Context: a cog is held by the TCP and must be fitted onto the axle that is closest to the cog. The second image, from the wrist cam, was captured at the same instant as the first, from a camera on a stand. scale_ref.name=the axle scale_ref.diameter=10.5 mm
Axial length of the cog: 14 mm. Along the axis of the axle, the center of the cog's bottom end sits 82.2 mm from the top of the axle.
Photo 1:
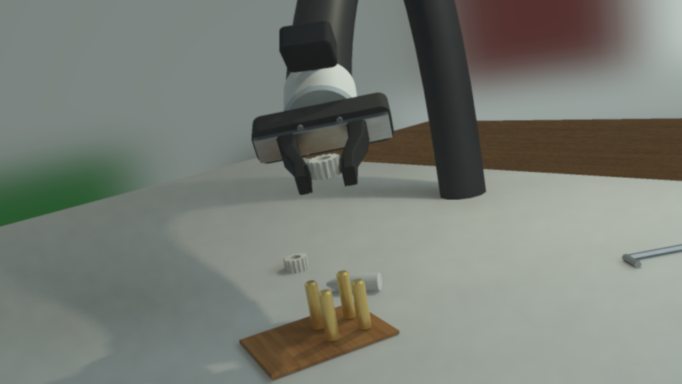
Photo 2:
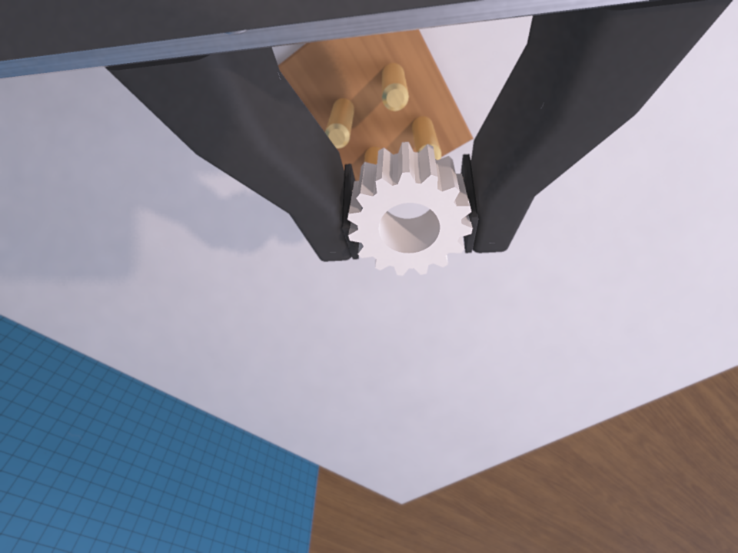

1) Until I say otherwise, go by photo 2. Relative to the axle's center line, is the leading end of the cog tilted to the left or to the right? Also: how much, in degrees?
right, 1.9°
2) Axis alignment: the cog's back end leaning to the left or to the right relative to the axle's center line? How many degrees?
left, 1.9°
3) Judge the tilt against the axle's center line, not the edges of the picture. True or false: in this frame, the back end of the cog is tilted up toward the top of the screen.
False
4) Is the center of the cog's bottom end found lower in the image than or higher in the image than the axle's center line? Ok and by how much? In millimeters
lower, 0.4 mm
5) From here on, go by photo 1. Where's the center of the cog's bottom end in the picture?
(326, 175)
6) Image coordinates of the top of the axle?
(342, 271)
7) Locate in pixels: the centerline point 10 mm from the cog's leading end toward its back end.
(323, 163)
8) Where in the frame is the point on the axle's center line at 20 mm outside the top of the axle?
(338, 248)
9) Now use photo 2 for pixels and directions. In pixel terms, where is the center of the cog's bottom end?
(408, 195)
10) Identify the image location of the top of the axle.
(395, 98)
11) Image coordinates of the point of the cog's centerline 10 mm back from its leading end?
(408, 218)
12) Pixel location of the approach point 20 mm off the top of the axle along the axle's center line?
(396, 114)
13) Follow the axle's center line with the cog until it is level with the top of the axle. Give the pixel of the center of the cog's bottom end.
(397, 99)
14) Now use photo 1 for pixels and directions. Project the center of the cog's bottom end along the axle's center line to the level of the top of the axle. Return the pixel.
(342, 271)
